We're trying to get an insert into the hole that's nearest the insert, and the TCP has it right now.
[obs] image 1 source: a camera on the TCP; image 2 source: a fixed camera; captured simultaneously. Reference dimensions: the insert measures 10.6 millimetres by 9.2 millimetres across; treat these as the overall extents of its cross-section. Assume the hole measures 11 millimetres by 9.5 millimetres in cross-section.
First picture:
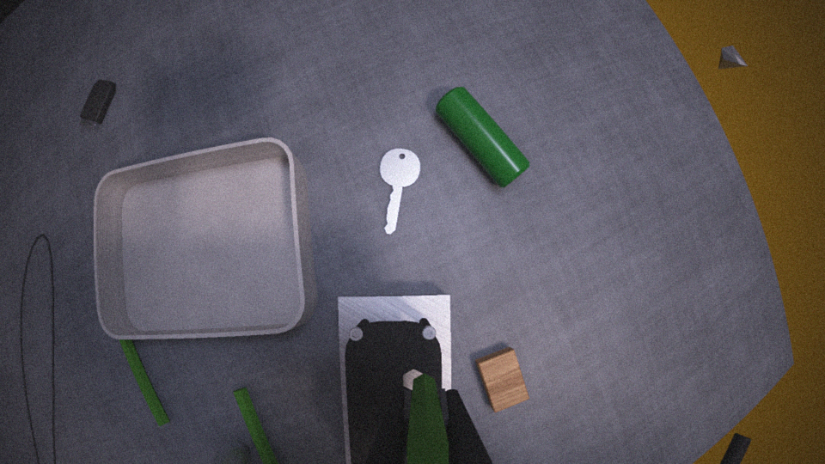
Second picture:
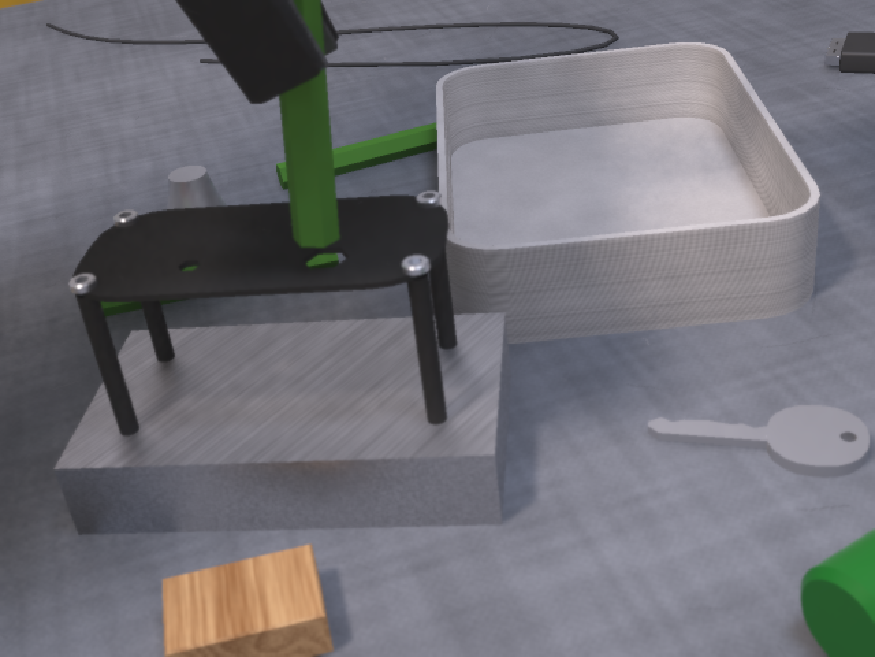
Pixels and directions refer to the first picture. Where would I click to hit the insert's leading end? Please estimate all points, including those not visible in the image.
(424, 384)
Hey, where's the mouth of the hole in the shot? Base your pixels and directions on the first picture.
(413, 380)
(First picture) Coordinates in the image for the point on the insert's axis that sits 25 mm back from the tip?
(424, 397)
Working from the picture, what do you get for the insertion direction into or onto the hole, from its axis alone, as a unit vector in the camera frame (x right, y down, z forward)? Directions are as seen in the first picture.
[-0.04, 0.12, 0.99]
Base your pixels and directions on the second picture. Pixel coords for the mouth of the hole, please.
(325, 257)
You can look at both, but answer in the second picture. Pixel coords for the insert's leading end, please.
(316, 238)
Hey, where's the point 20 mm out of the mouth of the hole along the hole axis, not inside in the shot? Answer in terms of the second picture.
(310, 179)
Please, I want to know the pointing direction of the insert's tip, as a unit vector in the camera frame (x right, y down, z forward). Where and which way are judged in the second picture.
[0.03, 0.86, 0.51]
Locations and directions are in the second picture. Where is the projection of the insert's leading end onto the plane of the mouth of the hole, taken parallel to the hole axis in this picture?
(322, 266)
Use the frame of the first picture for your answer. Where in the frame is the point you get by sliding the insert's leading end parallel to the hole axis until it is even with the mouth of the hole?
(423, 380)
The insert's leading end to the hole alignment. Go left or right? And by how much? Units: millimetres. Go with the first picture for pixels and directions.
4 mm left
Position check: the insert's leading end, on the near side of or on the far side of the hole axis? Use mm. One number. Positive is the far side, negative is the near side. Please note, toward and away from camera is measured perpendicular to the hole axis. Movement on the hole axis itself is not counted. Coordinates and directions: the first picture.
+1
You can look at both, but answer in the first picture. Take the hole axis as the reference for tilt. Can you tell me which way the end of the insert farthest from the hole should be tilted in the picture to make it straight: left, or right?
Right
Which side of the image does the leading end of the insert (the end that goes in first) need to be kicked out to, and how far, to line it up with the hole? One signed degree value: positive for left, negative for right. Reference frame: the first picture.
2°
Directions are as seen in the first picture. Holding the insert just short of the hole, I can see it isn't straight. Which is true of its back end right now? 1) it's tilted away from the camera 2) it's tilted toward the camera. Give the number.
2
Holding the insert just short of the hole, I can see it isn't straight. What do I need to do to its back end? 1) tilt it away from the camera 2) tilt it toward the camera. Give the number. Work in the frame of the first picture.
1
